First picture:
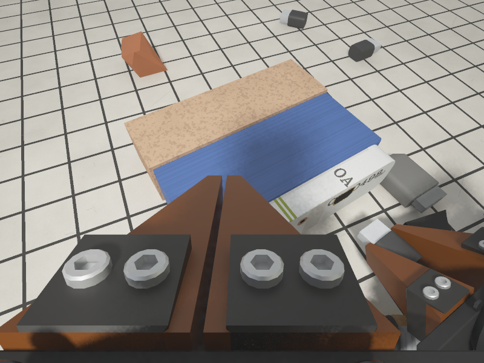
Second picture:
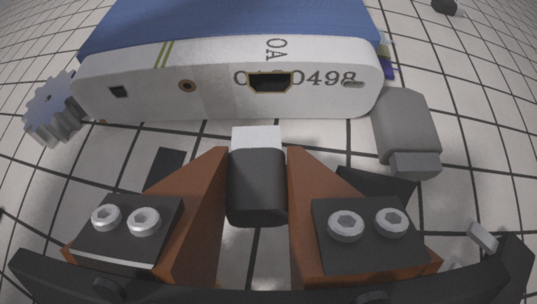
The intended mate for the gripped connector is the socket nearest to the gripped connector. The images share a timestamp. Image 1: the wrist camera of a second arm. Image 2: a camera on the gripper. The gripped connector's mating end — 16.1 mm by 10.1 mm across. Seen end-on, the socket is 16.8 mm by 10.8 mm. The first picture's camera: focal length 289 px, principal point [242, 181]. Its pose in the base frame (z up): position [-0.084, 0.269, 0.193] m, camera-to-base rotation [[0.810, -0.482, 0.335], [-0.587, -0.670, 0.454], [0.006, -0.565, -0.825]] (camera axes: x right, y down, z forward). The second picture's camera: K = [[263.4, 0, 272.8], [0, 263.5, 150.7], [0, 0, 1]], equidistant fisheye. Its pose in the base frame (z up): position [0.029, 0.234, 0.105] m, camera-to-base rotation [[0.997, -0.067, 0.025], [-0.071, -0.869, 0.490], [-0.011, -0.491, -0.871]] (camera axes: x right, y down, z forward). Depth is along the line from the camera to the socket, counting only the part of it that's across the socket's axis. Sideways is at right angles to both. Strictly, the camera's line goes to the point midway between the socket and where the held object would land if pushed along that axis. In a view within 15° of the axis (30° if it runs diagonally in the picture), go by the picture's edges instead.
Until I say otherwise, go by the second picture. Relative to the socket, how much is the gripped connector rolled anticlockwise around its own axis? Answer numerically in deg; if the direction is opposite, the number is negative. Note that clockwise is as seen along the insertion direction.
-1
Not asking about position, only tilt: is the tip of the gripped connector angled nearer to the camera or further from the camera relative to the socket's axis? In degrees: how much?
Further, 7°
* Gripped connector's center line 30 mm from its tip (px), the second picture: [257, 215]
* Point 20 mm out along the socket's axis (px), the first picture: [364, 219]
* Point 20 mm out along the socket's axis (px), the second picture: [269, 122]
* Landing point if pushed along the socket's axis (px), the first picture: [338, 199]
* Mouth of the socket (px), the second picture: [269, 82]
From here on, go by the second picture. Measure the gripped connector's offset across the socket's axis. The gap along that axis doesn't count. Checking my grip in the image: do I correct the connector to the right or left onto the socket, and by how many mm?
Right, 4 mm
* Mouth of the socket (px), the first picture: [343, 196]
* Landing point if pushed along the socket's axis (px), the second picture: [259, 83]
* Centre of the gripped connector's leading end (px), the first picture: [365, 229]
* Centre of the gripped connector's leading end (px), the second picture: [256, 134]
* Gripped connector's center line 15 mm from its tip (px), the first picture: [385, 246]
